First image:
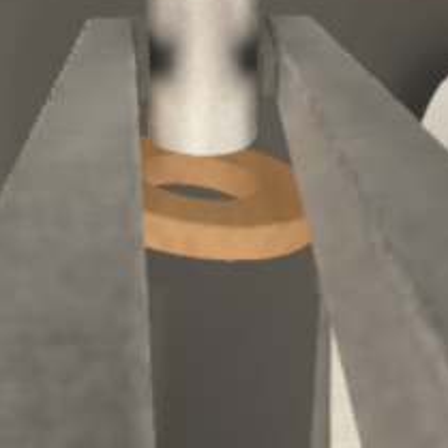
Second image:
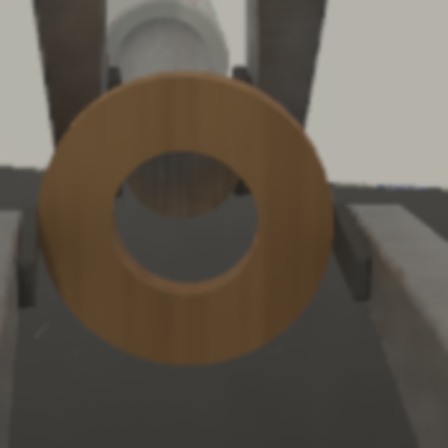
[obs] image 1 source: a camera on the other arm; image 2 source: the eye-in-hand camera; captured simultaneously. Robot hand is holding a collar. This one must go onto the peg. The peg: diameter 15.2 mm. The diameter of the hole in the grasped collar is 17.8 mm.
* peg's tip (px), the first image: (201, 132)
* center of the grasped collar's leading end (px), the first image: (198, 176)
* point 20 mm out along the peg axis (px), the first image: (200, 260)
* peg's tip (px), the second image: (183, 162)
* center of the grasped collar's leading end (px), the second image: (186, 213)
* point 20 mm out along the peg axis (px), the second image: (194, 220)
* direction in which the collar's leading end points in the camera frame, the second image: [0.08, -0.19, 0.98]
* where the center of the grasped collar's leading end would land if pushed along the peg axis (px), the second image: (182, 189)
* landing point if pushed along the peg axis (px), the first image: (199, 122)

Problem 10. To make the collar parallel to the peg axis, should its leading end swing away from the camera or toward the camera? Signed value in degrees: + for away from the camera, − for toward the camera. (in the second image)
-7

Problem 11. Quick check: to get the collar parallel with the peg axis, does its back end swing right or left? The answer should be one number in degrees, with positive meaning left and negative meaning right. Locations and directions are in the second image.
-6

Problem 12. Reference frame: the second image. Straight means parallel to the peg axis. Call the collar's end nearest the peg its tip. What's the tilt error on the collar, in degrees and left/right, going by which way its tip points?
6° right

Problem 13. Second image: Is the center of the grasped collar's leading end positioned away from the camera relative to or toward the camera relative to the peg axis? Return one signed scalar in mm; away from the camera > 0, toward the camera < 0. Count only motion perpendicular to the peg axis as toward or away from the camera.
3.5

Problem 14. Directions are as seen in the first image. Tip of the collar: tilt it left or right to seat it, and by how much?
Left by 7°
